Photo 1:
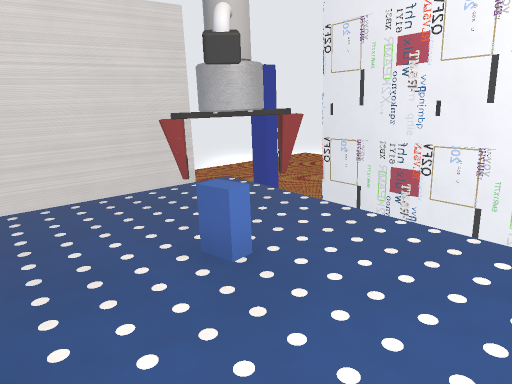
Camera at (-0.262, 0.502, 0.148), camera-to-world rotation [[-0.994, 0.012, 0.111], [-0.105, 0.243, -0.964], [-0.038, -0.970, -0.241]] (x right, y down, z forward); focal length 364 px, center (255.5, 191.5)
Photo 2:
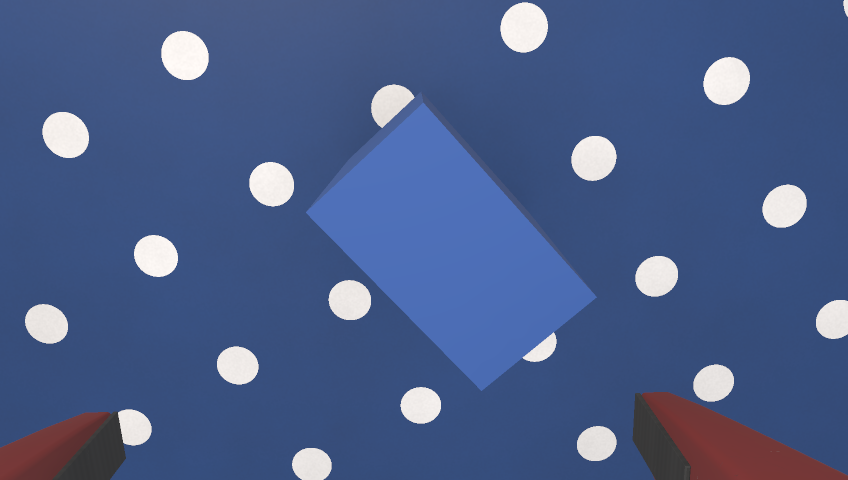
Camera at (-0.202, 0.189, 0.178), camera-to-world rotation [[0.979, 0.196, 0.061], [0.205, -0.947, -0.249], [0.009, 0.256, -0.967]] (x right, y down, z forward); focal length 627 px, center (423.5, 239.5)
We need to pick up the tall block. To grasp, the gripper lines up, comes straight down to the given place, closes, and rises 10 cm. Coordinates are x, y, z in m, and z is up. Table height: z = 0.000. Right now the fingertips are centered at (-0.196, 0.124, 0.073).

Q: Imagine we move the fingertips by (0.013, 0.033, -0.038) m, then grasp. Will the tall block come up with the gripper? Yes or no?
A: Yes

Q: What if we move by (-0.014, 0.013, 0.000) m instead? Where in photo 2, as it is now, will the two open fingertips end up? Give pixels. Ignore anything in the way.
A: (53, 358) and (583, 339)

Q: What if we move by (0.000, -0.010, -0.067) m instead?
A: (222, 338) and (548, 327)

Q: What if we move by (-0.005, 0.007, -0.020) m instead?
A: (145, 353) and (590, 337)
